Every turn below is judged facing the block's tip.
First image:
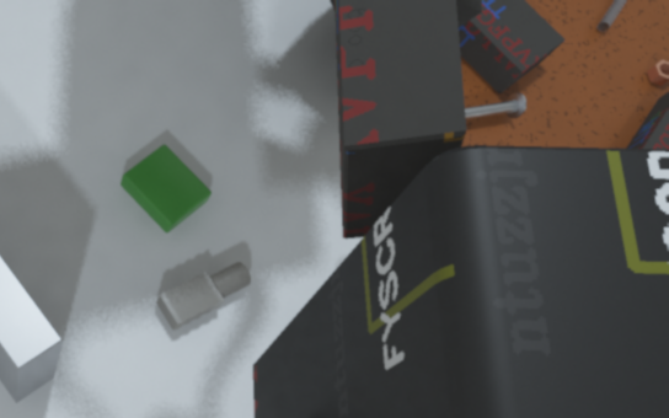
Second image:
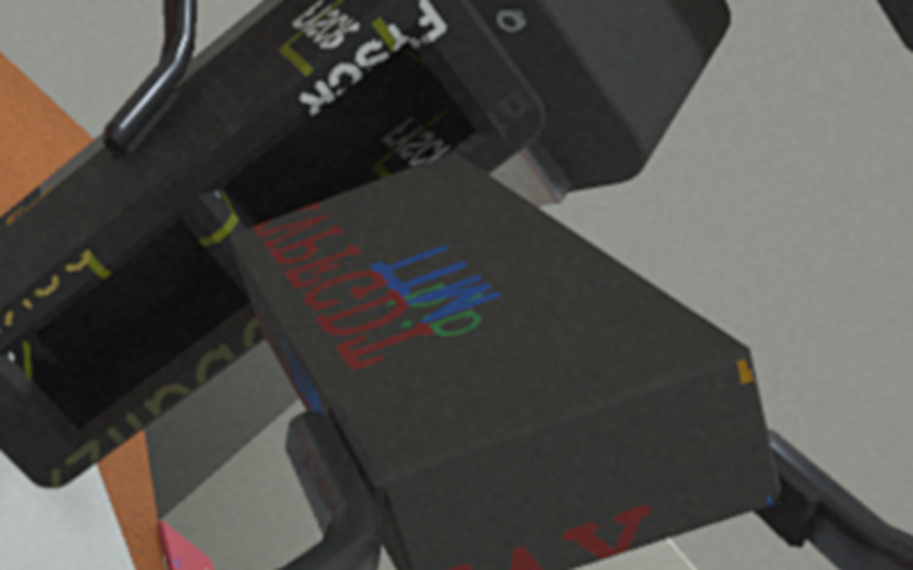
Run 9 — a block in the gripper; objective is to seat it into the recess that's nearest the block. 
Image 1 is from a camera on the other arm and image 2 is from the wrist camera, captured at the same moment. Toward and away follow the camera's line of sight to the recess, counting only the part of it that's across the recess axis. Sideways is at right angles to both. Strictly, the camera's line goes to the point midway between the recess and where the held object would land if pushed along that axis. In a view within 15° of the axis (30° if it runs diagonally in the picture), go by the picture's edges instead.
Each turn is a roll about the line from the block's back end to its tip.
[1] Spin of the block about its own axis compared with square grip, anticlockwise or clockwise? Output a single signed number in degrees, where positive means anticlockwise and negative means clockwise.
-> -23.9
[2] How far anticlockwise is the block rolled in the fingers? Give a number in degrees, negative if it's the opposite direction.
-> -23.9
